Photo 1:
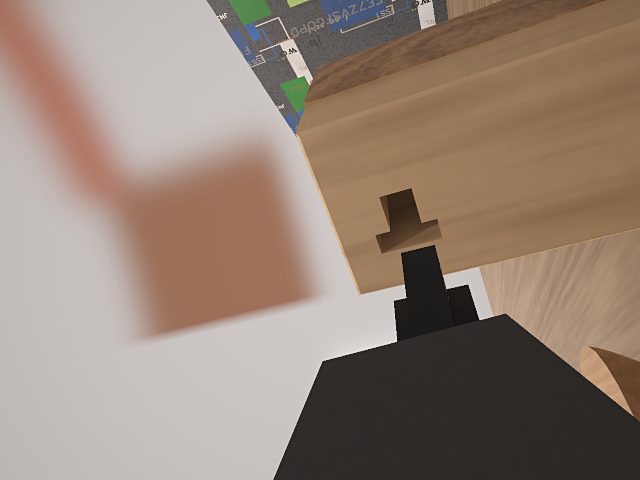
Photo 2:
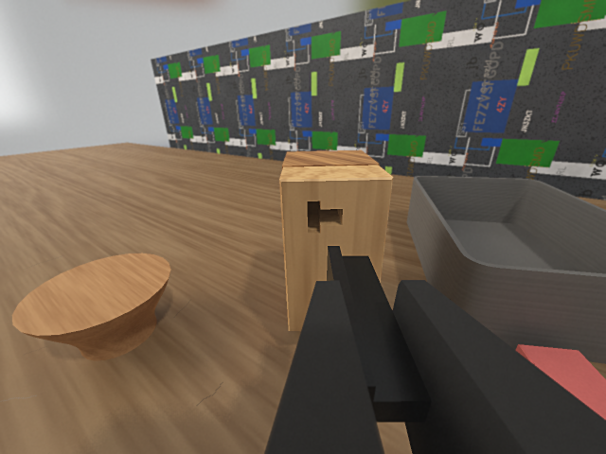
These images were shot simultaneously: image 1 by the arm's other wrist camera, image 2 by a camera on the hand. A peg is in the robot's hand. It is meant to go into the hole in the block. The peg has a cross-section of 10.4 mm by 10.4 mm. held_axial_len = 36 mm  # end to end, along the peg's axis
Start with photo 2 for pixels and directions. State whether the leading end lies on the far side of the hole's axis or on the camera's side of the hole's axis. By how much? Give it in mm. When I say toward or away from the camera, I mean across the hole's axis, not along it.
Far side, 3.2 mm

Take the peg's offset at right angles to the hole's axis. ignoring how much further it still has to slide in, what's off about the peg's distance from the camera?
it's too far

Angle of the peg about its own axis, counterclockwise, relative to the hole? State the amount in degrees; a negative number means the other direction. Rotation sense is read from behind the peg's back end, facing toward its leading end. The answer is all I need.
-1

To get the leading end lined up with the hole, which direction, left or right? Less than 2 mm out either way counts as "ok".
Left

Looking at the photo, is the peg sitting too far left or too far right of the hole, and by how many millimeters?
Too far right, 3.2 mm
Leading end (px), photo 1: (426, 279)
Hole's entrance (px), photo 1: (403, 220)
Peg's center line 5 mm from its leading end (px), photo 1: (431, 302)
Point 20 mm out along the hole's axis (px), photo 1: (413, 283)
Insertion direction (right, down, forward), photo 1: [0.08, -0.51, 0.85]
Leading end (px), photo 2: (347, 263)
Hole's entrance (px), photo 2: (324, 217)
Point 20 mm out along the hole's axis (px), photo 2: (330, 246)
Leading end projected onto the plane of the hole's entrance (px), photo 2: (336, 223)
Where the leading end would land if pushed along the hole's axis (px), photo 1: (411, 198)

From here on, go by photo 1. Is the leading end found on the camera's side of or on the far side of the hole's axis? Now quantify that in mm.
Camera's side, 4.1 mm

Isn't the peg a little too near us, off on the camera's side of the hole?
Yes
